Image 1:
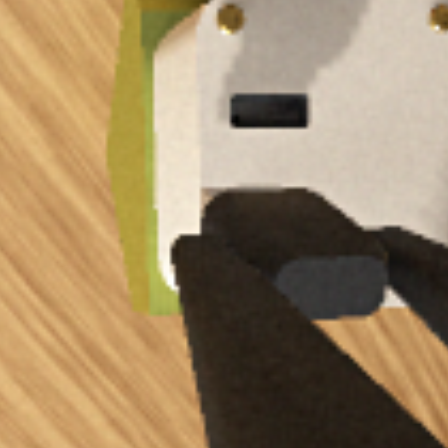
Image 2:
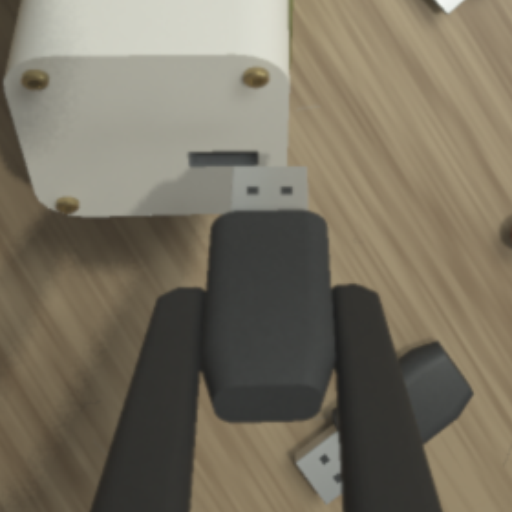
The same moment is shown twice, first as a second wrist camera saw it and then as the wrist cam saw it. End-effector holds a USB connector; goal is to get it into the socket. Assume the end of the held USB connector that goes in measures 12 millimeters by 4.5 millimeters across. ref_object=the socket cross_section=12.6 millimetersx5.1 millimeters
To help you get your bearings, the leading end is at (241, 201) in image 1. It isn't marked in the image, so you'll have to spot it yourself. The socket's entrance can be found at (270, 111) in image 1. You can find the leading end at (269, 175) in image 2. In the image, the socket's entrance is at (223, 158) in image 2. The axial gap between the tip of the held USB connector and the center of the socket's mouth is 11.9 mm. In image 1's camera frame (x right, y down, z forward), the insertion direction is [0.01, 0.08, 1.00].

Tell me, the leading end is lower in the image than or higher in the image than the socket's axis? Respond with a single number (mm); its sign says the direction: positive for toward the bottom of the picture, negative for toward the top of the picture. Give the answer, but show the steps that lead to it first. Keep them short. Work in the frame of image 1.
Leading end at (241, 201), socket at (270, 111)
Gap along the axis ≈ 11.9 mm
Pushed straight in, it lands at (221, 203)
Its miss has a component of 92.3 px toward the bottom of the picture
Scale that way ≈ 6.6 px/mm
Offset = 92.3 / 6.6 = 14.0 mm
Answer: +14.0
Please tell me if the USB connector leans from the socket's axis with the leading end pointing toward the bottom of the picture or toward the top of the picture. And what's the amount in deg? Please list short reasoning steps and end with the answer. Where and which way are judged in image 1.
Leading end at (241, 201)
30 mm back along its center line: (303, 261)
If it were straight, that would be at (301, 194)
The difference has a component of 66.3 px toward the bottom of the picture
At about 8.21 px/mm, that's 66.3 / 8.21 = 8.1 mm
Its back end leans asin(8.1 / 30) = 16° that way, so its leading end points toward the top of the picture
Answer: 16° up
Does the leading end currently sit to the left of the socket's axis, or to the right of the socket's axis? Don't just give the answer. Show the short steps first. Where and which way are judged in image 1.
Leading end at (241, 201), socket at (270, 111)
Gap along the axis ≈ 11.9 mm
Pushed straight in, it lands at (221, 203)
Its miss has a component of 50.3 px to the left
Scale that way ≈ 6.33 px/mm
Offset = 50.3 / 6.33 = 7.9 mm
Answer: left
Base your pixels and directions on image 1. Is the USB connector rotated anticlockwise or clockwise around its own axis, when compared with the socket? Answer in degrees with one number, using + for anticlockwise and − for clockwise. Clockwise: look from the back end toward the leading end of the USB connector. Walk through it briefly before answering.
Across its leading end, its midline runs from (240, 216) to (241, 186)
Matched to the socket, that would run from (240, 216) to (241, 186)
So it's rolled about 0°
Answer: 0
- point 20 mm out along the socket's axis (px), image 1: (308, 98)
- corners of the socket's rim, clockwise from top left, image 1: (230, 94), (309, 93), (310, 127), (231, 128)
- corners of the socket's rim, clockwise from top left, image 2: (187, 151), (258, 150), (258, 165), (188, 167)
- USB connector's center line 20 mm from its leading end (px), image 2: (268, 272)
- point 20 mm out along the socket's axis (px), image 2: (220, 264)
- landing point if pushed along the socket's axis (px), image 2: (269, 114)
